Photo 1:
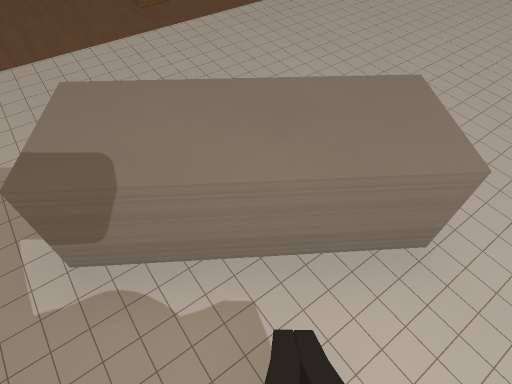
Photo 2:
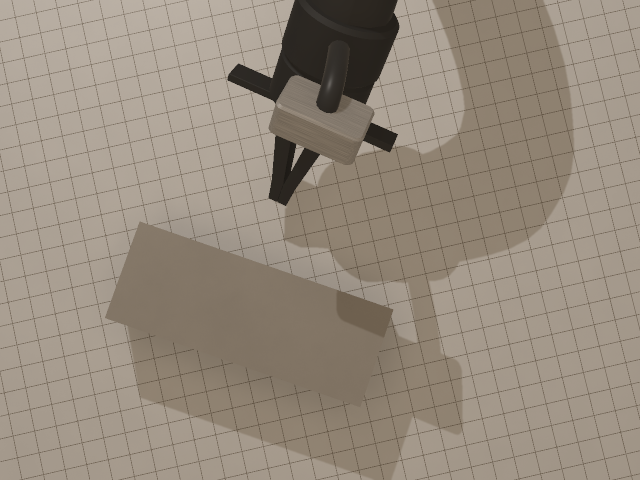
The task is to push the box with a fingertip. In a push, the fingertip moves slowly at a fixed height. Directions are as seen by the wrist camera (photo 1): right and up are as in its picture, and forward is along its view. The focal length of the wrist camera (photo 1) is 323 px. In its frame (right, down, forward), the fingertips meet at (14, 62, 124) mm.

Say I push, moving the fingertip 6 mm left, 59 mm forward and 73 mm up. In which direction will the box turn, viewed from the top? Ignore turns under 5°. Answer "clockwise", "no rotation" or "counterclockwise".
counterclockwise

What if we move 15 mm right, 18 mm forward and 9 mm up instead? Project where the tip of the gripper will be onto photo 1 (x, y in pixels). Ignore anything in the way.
(320, 312)

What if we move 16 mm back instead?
(297, 377)

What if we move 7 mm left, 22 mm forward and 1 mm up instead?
(271, 327)
